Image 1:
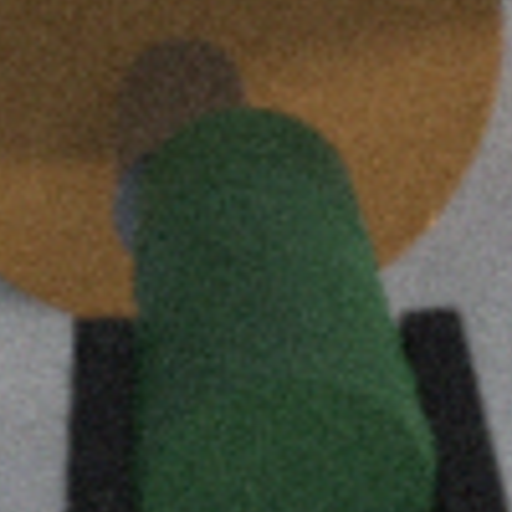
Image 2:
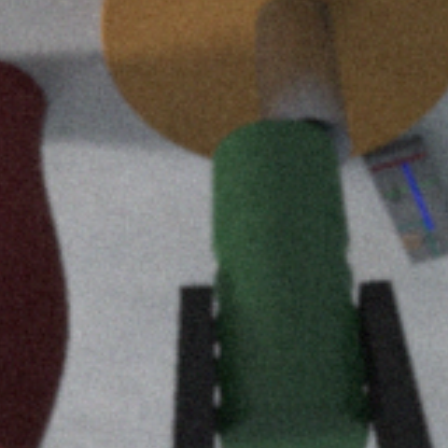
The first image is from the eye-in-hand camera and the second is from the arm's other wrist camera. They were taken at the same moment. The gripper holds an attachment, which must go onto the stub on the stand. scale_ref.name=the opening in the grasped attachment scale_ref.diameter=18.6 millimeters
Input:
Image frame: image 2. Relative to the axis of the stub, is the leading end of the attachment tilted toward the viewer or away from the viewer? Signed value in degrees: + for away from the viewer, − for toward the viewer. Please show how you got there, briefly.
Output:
If it were straight, the attachment would be seen about 46° from end-on
It's seen about 46° from end-on
Its back end leans 46 - 46 = 0°
Answer: 0

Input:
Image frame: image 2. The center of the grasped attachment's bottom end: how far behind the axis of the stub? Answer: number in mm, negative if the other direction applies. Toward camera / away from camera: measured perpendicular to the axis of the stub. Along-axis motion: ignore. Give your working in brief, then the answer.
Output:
Image 2: leading end at [275, 164], stub at [306, 150]
Image 1: leading end at [245, 210], stub at [190, 212]
Let g be the gap along the axis, d the offset away from image 2's camera, and s the offset to the right in image 2
s ≈ -6.2 mm
In image 2 it looks 1.8 mm out along the axis: 0.72 g + 0.7 d + 0.02 s = 1.8
In image 1 it looks 0.1 mm out along the axis: 0.39 g - 0.92 d + 0.06 s = 0.1
Solving: g = 2.2 mm, d = 0.4 mm
Answer: 0.4

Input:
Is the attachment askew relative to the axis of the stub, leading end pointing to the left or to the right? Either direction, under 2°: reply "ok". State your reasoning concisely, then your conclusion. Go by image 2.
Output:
Leading end at [275, 164]
50 mm back along its center line: [291, 396]
If it were straight, that would be at [291, 396]
The difference has a component of 0.0 px to the left
At about 6.41 px/mm, that's 0.0 / 6.41 = 0.0 mm
Its back end leans asin(0.0 / 50) = 0° that way
Answer: ok
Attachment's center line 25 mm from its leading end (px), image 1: [259, 311]
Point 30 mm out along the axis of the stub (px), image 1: [197, 336]
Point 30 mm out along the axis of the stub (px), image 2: [319, 276]
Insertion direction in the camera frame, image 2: [-0.02, -0.78, 0.63]
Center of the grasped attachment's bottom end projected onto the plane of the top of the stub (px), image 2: [274, 155]
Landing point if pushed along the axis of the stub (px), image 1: [244, 202]
